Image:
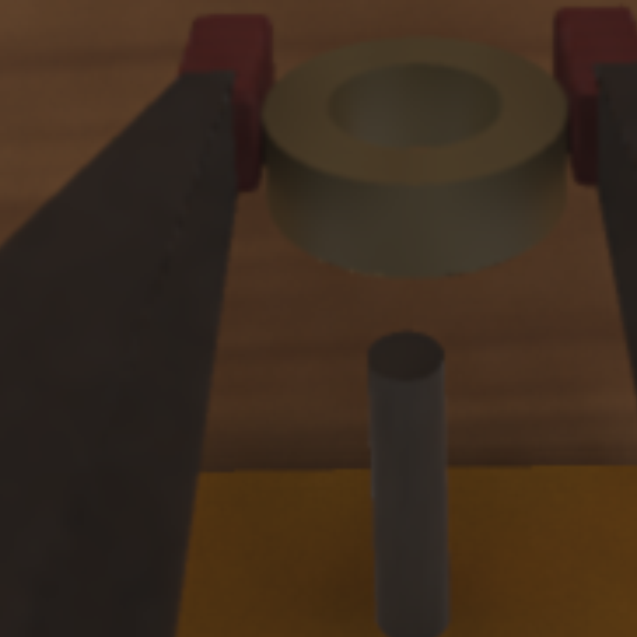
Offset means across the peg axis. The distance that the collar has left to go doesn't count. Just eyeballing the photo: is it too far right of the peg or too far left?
It's too far right.
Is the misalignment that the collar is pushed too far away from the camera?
No
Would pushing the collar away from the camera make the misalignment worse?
No
